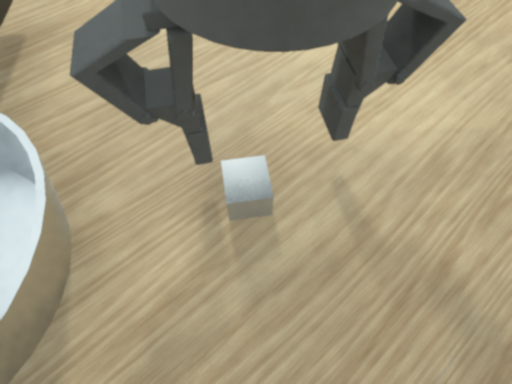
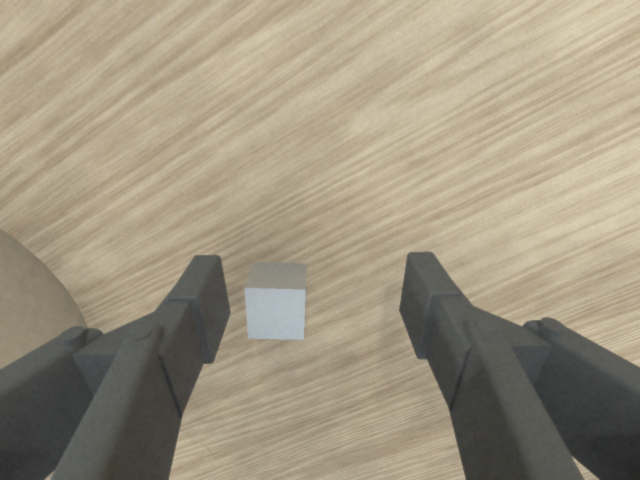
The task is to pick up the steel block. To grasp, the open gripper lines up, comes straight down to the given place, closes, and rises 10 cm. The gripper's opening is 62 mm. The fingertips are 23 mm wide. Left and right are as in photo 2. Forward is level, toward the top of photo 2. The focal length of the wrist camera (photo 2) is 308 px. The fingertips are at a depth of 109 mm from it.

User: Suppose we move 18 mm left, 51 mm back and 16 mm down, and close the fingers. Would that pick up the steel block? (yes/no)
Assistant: no

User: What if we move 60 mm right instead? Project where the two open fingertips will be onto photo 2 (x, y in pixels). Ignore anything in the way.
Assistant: [396, 283] and [569, 280]
